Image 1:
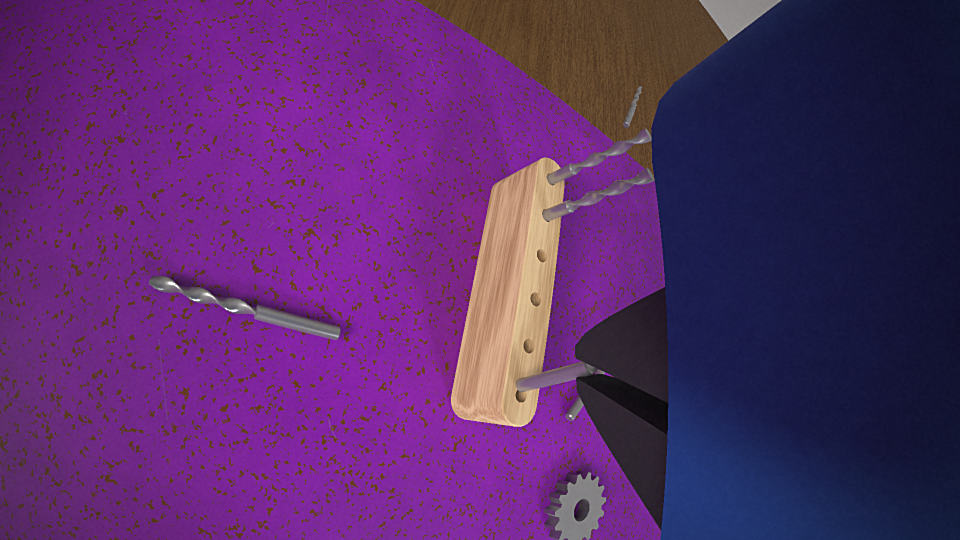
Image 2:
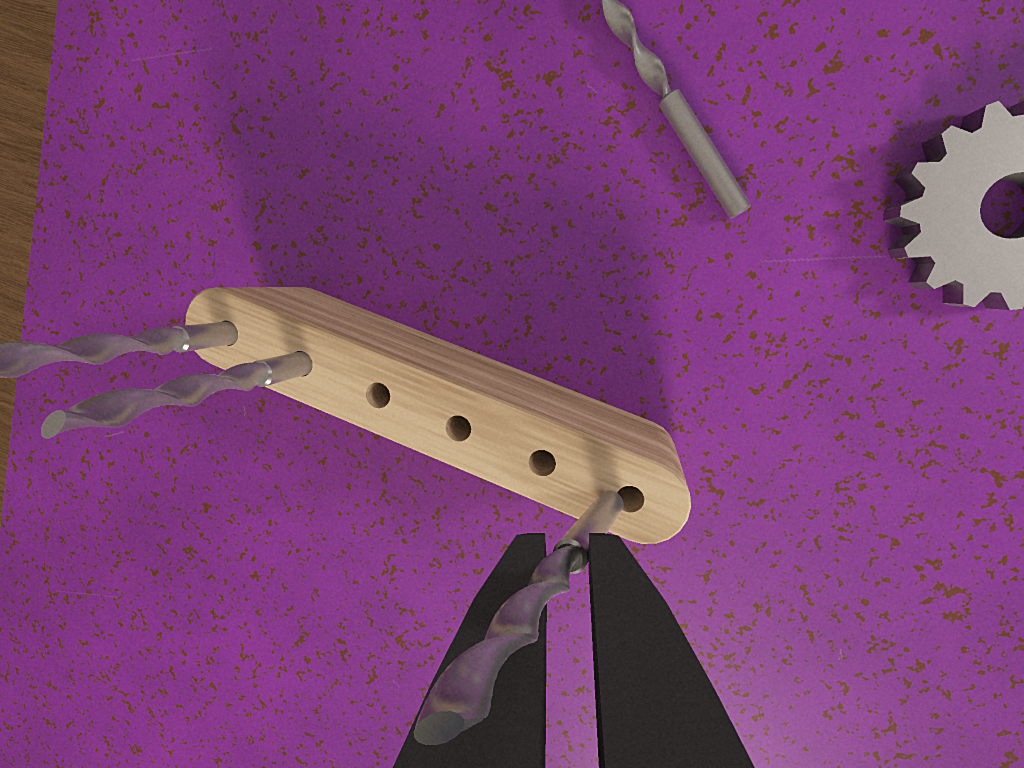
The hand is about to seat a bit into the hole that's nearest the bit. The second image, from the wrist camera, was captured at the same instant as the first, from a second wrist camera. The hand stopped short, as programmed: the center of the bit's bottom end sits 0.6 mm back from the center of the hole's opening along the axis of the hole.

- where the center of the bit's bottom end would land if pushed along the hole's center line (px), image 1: (518, 385)
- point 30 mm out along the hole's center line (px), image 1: (584, 396)
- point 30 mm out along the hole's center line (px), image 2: (632, 578)
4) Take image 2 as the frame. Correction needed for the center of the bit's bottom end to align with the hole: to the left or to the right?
right
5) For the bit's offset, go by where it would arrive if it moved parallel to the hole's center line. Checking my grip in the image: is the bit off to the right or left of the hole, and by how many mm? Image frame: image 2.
Left, 3.8 mm
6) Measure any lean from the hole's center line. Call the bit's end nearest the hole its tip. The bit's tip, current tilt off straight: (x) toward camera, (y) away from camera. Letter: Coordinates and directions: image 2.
y
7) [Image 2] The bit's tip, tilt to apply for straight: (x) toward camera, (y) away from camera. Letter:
x
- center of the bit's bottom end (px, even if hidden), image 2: (610, 502)
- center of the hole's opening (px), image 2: (629, 499)
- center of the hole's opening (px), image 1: (521, 395)
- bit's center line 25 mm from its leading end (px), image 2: (579, 543)
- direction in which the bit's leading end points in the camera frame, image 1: [-0.66, 0.36, 0.66]
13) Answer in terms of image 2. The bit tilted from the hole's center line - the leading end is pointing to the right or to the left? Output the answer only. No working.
right
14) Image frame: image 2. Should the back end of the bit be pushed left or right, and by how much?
Right, 10°
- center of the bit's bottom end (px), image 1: (519, 385)
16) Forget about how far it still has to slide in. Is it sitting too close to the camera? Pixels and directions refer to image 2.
No
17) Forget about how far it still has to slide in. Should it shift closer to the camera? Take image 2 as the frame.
Yes
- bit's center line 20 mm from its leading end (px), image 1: (562, 374)
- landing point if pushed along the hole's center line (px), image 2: (610, 501)
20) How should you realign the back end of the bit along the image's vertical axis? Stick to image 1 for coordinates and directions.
Tilt it down
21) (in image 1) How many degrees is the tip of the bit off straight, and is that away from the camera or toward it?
5°, toward the camera
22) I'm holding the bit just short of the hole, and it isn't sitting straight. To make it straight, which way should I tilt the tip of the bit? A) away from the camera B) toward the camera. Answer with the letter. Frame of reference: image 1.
A
